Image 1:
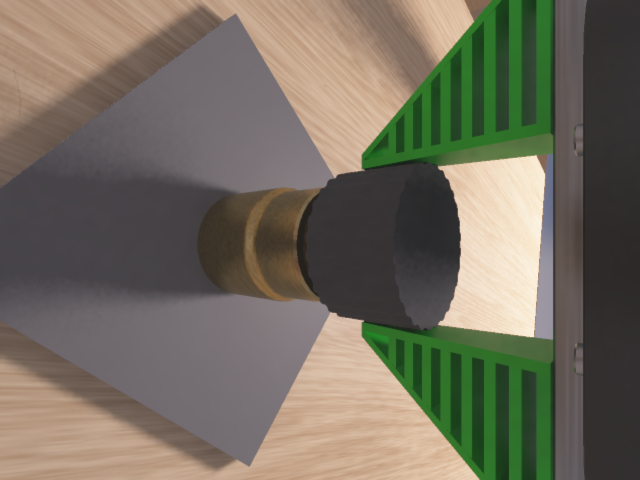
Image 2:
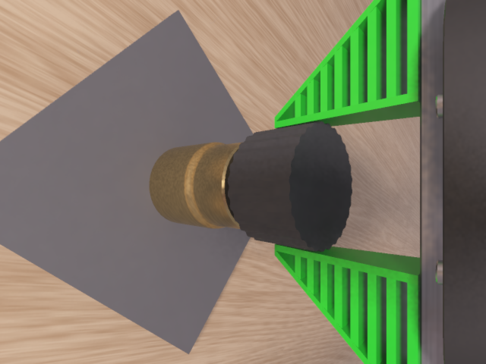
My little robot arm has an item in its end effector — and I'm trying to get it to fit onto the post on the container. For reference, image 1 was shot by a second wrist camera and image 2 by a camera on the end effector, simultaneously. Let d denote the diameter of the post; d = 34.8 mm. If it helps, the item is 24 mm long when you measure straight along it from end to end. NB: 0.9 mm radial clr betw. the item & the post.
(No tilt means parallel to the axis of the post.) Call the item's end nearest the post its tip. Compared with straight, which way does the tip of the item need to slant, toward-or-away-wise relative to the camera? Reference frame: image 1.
Away from the camera
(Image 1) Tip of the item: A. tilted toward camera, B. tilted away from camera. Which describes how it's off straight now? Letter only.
A
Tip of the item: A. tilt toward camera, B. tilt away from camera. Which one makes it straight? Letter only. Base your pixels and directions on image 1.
B
